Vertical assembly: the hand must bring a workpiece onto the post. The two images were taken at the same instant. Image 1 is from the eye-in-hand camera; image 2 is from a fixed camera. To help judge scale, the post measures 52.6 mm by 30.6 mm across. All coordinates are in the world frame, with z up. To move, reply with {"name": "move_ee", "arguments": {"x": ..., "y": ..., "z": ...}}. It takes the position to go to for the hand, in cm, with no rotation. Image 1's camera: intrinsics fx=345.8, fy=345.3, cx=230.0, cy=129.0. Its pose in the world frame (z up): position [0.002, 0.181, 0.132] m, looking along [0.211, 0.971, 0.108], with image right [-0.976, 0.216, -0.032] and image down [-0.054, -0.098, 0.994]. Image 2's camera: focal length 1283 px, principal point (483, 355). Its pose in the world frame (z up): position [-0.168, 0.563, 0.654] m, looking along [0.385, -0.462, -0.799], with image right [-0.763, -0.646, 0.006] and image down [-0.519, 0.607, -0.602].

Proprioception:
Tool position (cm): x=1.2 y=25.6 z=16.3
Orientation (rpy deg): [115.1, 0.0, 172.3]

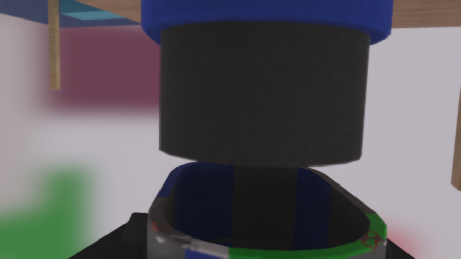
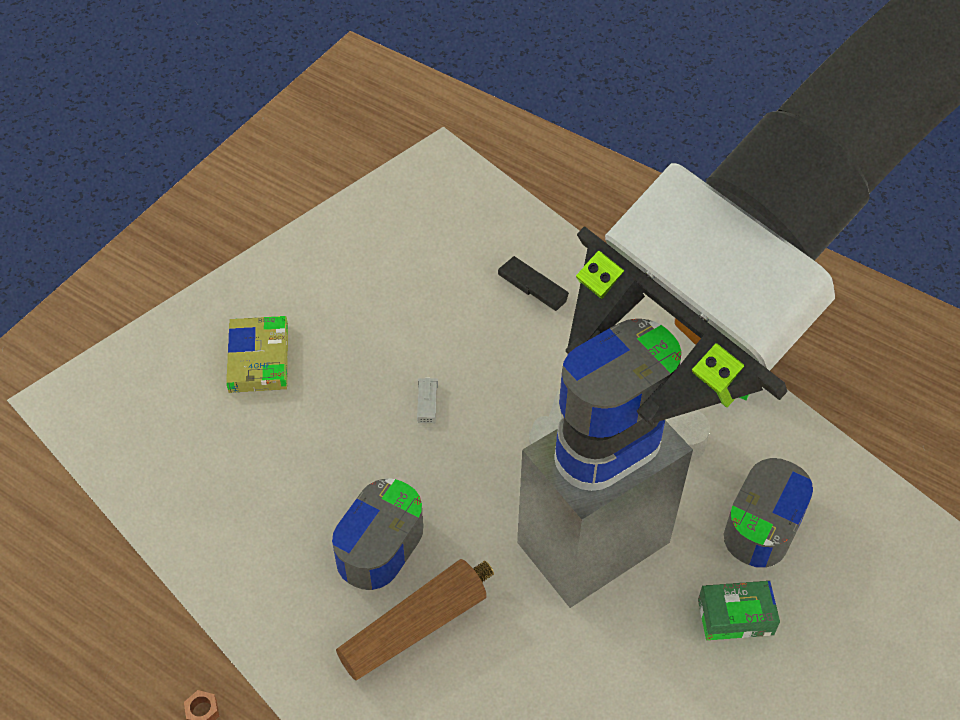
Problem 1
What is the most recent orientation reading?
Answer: [115.1, 0.0, 172.3]
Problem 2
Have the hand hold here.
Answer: {"name": "move_ee", "arguments": {"x": 1.2, "y": 25.6, "z": 16.3}}
